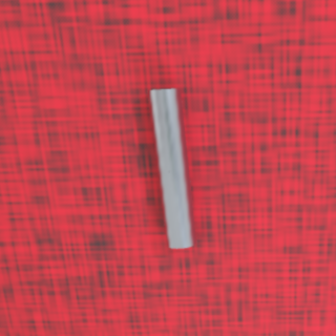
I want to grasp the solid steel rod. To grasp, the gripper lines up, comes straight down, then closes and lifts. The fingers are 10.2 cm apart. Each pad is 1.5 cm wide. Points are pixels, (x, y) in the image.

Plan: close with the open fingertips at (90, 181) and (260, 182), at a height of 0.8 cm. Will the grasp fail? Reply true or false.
false
